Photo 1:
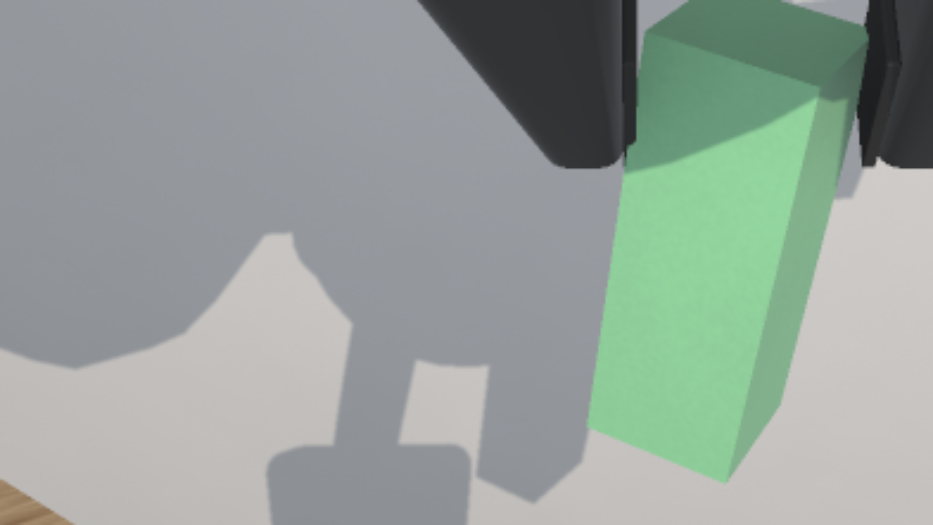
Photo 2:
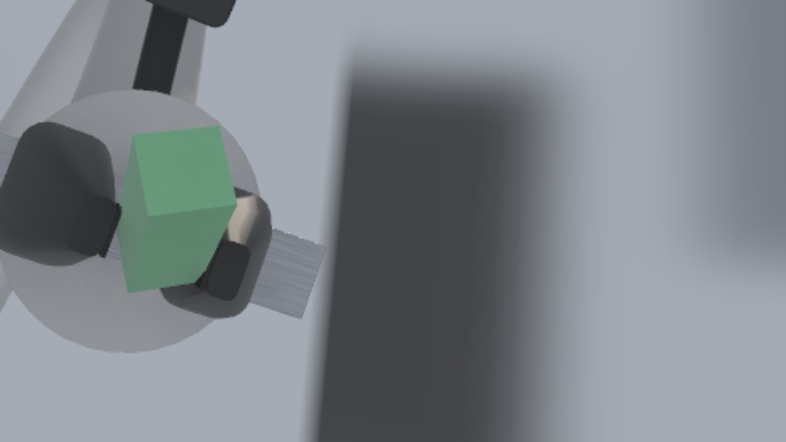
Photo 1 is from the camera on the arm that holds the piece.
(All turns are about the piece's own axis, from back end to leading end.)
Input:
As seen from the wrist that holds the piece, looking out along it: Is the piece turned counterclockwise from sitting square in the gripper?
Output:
no
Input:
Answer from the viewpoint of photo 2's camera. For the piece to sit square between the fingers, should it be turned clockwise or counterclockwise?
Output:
clockwise
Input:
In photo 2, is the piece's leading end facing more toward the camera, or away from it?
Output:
toward
